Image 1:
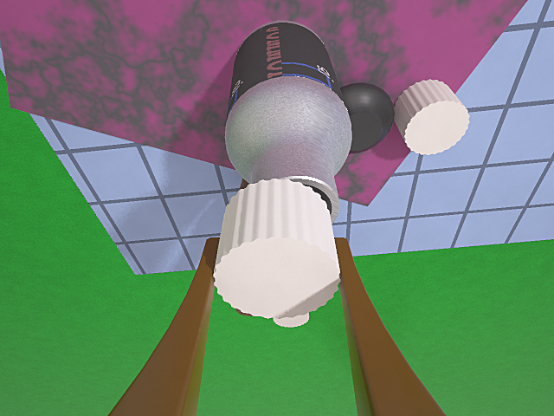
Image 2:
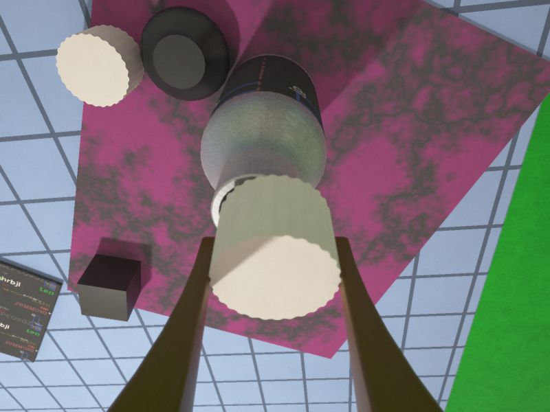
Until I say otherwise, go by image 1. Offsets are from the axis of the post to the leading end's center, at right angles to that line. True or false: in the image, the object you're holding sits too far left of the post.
True
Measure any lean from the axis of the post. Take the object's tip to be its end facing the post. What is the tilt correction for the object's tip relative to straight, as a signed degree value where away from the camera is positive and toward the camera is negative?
-5.1°
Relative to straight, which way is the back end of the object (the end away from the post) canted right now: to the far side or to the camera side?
Camera side
